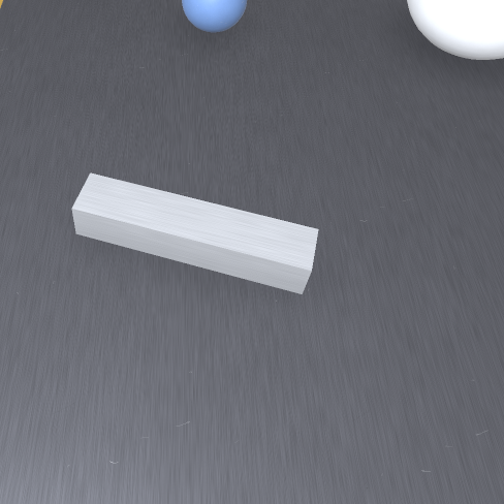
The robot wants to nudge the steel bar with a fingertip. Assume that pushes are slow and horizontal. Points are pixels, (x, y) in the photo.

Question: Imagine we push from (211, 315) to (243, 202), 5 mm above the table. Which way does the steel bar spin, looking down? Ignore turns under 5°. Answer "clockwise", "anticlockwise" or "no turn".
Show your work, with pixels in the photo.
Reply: In the photo, it goes mostly up.
The center of mass is at (192, 231). Projected to the push's height, it's at (191, 239).
The push's line passes right of the center of mass.
Pushing up, right of the center of mass, turns it counterclockwise.
Answer: anticlockwise
